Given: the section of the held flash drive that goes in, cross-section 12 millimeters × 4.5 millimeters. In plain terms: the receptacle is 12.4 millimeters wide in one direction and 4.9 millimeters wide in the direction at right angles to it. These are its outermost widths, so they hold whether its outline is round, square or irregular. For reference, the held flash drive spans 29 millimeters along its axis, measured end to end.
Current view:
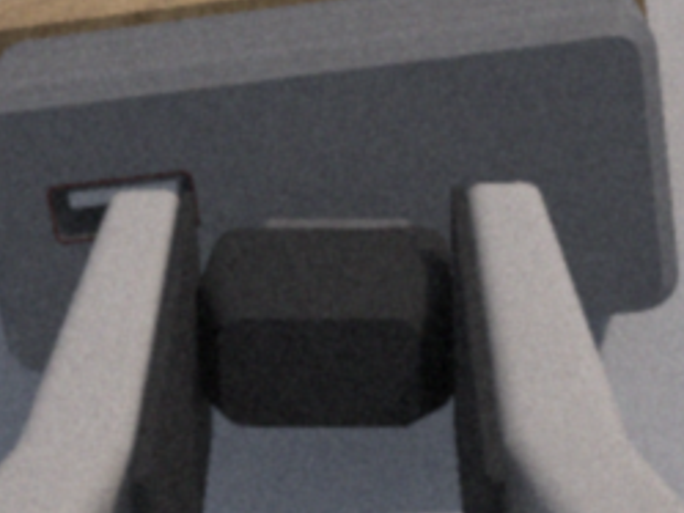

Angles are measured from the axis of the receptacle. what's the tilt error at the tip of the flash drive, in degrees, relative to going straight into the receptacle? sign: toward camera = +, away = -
-7°
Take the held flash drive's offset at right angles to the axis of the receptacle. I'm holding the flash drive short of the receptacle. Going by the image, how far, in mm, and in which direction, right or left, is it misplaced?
18.6 mm, right
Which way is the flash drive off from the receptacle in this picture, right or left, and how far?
Right, 18.6 mm
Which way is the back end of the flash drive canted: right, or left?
It's canted left.
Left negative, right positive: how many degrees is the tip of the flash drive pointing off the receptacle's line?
3°
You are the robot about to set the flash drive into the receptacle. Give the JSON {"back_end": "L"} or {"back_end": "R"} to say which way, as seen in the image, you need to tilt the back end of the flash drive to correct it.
{"back_end": "R"}
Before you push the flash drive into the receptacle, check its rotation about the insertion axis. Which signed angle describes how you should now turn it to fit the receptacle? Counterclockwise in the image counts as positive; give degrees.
+6°
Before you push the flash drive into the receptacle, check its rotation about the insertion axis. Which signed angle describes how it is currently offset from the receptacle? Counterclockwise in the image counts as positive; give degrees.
-6°
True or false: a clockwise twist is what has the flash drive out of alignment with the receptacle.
True
